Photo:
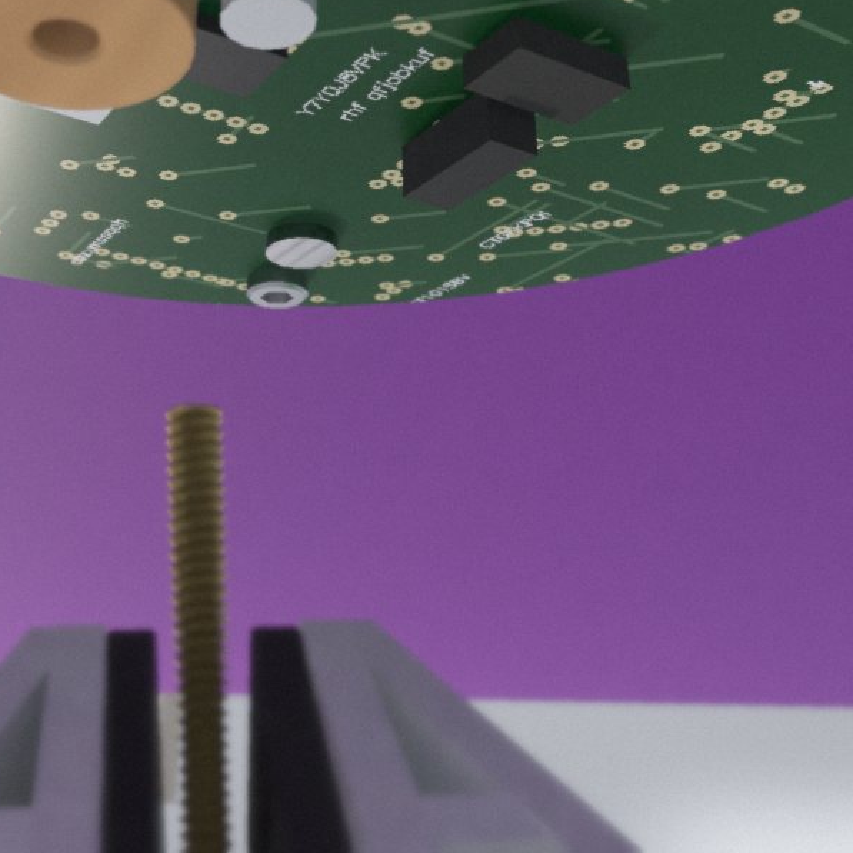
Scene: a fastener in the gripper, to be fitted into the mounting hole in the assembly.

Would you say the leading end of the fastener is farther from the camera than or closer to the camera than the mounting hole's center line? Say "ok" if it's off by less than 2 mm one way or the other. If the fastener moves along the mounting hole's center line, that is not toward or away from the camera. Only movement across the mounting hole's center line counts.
farther
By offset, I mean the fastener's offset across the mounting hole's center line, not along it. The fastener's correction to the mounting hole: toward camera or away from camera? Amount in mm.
Toward camera, 6 mm.
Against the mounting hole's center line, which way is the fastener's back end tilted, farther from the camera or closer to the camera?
farther
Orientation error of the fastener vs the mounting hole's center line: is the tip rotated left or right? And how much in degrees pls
left, 4°
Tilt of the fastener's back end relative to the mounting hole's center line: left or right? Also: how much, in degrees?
right, 4°
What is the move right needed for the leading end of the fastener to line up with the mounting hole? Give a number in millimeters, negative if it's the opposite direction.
-8
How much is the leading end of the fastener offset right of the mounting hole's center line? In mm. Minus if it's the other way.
8
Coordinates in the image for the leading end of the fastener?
[194, 410]
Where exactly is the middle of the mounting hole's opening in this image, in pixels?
[65, 42]
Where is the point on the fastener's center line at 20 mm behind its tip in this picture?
[206, 828]
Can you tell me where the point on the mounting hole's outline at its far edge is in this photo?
[66, 61]
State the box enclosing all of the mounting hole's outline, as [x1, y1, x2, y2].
[31, 22, 99, 61]
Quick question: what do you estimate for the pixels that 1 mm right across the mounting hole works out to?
19.3
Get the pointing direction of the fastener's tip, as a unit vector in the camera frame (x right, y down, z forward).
[-0.03, -0.94, 0.34]
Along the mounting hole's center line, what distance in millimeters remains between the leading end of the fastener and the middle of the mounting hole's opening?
18 mm
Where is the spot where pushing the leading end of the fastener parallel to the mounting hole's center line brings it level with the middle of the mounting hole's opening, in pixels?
[205, 116]
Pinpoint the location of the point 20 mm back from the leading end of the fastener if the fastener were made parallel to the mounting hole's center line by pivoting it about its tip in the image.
[177, 828]
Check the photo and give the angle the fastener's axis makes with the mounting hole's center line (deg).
5°
